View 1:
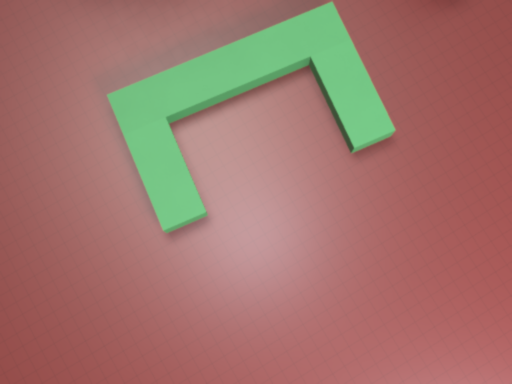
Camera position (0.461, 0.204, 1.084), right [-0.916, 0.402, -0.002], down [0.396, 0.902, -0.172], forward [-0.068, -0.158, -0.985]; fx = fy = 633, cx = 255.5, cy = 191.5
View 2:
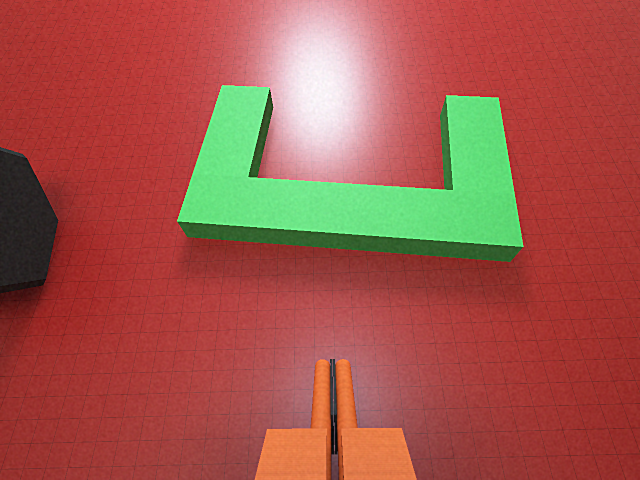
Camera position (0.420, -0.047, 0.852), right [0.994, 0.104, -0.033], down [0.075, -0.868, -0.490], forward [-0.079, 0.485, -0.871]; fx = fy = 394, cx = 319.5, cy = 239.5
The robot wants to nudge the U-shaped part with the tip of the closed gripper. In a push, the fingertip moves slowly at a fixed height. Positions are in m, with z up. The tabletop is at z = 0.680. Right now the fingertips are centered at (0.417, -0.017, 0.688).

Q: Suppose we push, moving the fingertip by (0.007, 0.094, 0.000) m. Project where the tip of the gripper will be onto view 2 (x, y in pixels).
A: (362, 187)

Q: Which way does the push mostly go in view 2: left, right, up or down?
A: up

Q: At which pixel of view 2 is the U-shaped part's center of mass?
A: (349, 181)

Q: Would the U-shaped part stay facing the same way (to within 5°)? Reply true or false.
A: false
